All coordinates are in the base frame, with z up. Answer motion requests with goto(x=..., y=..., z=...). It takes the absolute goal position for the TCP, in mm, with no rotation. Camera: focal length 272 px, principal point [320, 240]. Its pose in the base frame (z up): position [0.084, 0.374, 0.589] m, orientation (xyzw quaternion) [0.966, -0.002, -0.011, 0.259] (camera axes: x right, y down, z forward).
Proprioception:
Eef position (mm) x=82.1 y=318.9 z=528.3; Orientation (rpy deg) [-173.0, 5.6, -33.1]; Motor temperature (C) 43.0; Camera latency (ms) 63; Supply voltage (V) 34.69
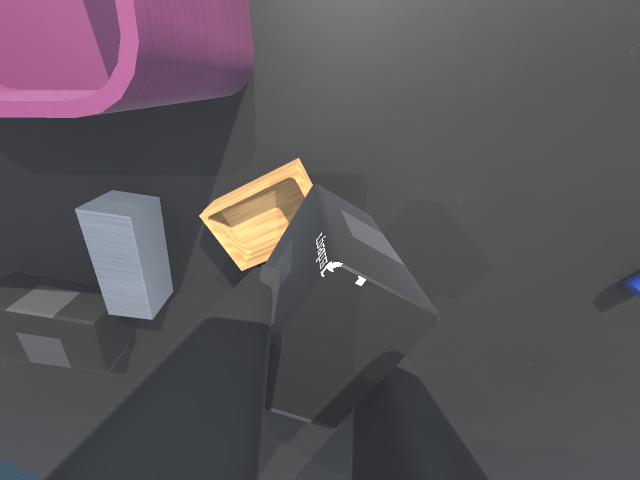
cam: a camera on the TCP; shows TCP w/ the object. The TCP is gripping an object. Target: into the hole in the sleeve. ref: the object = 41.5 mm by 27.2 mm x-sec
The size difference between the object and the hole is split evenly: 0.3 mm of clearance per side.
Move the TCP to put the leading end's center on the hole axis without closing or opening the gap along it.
goto(x=60.2, y=323.1, z=528.3)
